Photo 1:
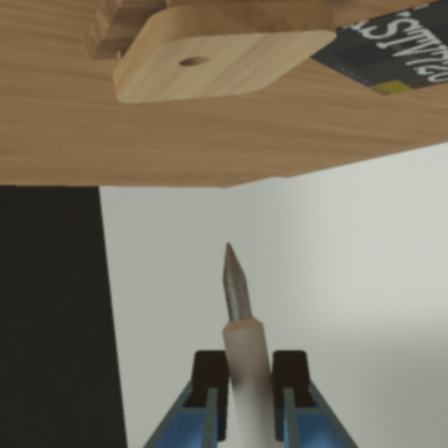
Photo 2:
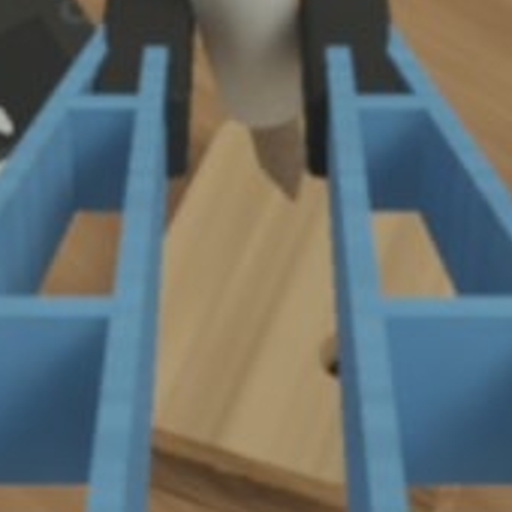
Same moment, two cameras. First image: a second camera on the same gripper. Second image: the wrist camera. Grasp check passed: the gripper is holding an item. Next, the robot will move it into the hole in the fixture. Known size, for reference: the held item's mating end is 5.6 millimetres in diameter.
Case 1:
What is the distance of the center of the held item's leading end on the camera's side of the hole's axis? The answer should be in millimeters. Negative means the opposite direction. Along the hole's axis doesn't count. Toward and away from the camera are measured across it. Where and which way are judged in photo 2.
4

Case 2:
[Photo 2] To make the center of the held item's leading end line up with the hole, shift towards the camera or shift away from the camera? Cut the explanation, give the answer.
Away

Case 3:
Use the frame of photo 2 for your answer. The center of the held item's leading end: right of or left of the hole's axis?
Left

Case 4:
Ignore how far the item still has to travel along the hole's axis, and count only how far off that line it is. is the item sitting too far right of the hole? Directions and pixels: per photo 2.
no
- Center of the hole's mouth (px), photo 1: [194, 61]
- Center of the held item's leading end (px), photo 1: [228, 242]
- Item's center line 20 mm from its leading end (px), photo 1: [242, 326]
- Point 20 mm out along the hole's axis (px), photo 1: [209, 150]
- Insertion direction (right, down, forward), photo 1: [-0.17, -0.98, -0.15]
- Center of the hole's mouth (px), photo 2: [345, 354]
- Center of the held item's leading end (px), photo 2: [293, 199]
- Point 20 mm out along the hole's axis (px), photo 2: [325, 272]
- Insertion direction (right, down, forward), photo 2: [0.17, 0.67, 0.72]
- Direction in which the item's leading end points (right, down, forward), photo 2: [0.17, 0.67, 0.72]
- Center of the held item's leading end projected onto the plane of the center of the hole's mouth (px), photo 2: [340, 381]
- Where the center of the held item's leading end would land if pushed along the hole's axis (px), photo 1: [196, 56]
